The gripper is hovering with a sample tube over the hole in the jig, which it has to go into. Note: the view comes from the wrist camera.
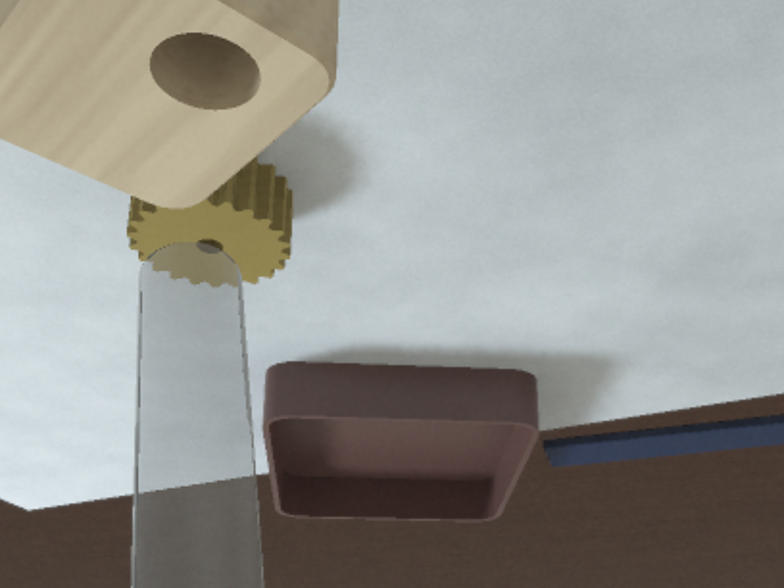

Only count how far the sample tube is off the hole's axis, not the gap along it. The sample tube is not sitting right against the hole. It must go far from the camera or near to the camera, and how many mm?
Near to the camera, by 5.0 mm.

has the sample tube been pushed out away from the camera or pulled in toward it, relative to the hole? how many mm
pushed out away from the camera, 5.0 mm

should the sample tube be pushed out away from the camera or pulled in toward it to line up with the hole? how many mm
pulled in toward the camera, 5.0 mm

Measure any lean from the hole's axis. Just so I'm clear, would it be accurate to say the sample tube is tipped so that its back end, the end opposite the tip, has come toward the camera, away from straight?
Yes

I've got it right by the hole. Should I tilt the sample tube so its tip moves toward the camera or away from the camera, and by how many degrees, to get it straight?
Tip toward the camera, 19.2°

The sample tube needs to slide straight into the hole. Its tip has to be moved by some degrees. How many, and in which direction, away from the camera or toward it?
19.2 degrees, toward the camera.

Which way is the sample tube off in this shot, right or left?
It's off to the right.

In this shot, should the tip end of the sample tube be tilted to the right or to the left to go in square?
It should be tilted to the right.

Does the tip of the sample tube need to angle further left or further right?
Further right

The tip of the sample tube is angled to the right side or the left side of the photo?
It is angled to the left side.
